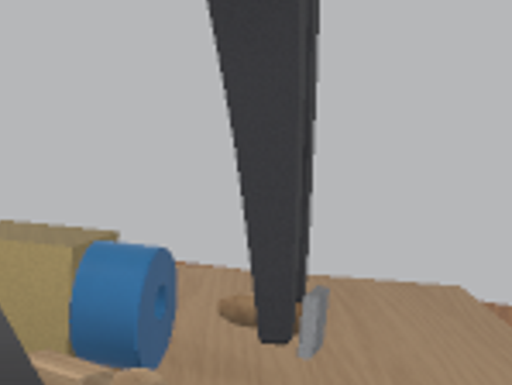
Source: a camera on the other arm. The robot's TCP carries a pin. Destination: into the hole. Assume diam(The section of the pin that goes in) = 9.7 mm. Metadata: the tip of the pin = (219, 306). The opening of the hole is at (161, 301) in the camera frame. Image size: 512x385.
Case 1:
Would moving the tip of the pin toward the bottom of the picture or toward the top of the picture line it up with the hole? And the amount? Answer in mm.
0.9 mm down
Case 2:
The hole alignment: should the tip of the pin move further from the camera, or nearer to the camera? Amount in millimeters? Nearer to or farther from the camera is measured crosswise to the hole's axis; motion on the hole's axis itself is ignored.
Can't tell exactly from this view: probably between 17.0 mm nearer and 1.0 mm nearer. I'd look again from closer, or from another side.
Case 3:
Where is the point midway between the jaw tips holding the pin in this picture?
(281, 337)
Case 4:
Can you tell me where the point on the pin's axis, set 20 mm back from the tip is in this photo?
(281, 316)
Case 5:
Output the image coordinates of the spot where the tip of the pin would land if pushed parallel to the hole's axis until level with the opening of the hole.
(164, 299)
